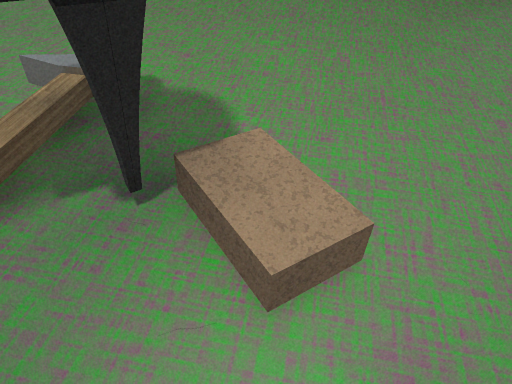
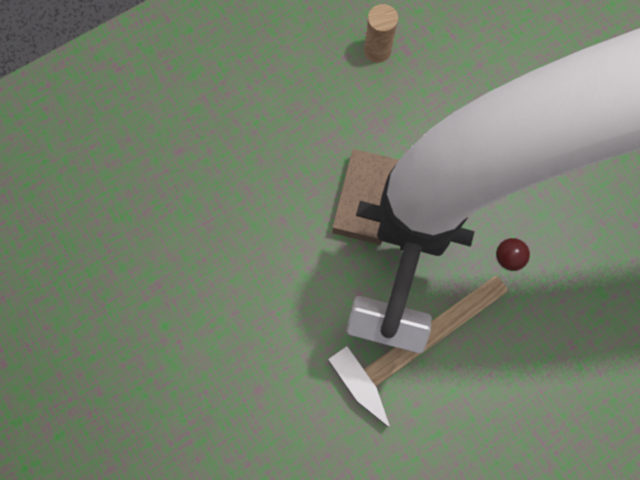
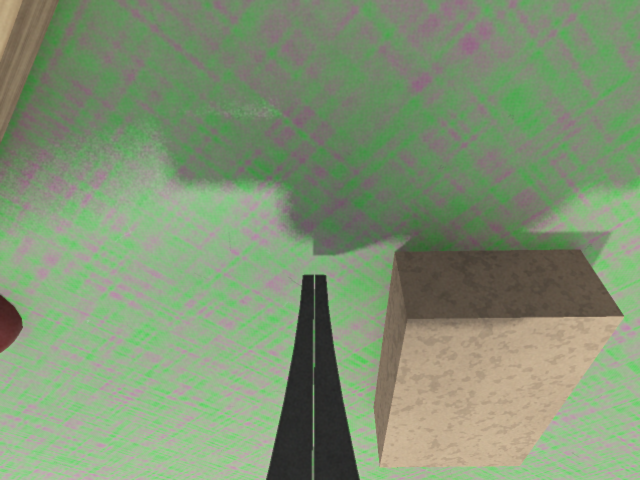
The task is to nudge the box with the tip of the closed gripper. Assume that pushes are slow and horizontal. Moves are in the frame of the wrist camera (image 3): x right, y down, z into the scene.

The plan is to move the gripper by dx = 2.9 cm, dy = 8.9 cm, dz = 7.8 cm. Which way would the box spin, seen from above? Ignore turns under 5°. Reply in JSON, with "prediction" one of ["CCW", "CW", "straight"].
{"prediction": "straight"}
